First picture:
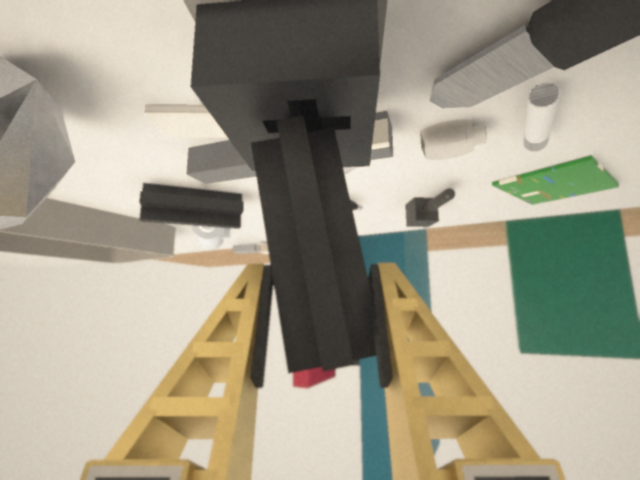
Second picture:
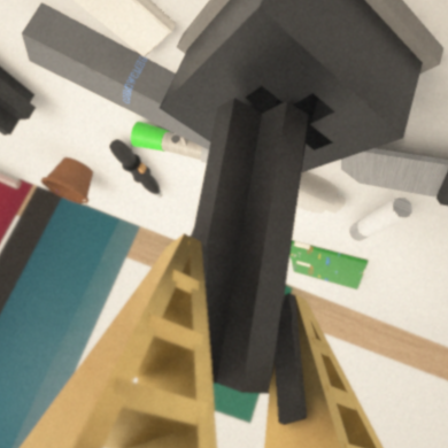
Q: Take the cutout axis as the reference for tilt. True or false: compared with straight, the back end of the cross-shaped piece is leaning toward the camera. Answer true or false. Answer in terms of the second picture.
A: false
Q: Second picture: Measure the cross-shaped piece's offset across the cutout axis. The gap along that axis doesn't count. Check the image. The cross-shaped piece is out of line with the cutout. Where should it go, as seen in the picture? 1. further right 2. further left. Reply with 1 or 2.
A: 1
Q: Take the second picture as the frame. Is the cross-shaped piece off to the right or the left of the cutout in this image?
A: The left
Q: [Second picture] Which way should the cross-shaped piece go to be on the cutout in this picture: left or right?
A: right
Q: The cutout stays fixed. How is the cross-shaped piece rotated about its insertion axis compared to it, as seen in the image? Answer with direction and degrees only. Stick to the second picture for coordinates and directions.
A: clockwise 5 degrees
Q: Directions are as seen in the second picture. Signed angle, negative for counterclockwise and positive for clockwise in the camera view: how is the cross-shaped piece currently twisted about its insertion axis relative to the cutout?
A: 5°
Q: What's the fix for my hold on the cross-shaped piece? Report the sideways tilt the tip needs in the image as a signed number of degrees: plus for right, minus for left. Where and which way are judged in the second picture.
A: 10°
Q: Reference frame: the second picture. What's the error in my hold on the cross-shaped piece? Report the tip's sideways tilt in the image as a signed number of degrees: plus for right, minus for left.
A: -10°
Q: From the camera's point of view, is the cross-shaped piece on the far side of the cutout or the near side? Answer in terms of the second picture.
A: The far side
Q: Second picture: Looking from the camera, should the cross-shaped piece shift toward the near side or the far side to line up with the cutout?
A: Near side
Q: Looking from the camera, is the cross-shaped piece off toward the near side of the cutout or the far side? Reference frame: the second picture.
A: Far side
